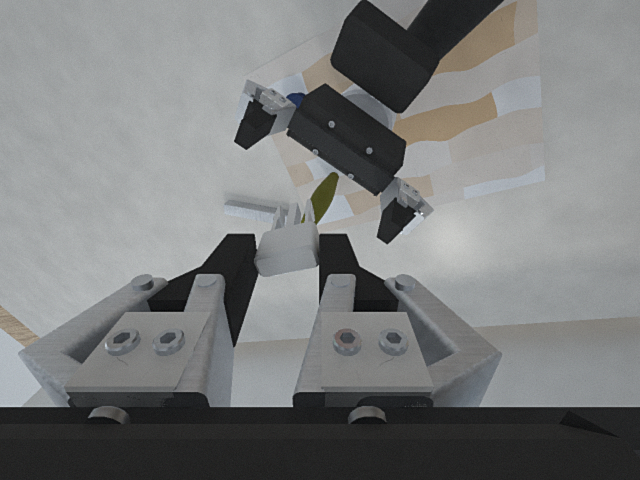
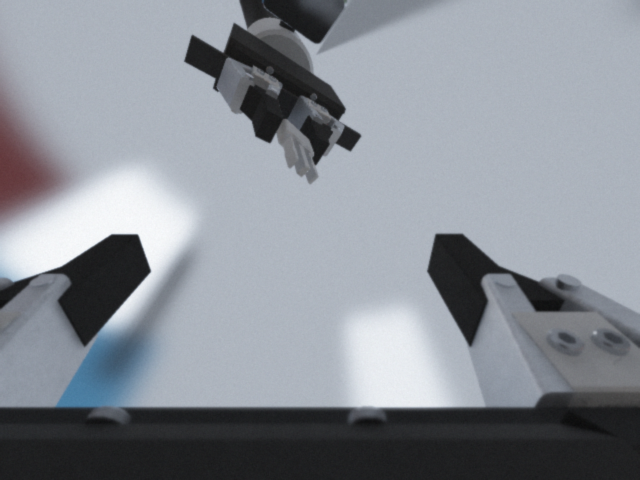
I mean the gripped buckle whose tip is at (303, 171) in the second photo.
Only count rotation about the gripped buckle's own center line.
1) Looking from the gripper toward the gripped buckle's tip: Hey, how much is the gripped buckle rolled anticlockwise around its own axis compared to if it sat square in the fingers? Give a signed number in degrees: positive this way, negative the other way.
14.4
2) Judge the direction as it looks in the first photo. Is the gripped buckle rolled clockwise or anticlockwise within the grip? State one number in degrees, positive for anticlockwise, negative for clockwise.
14.4
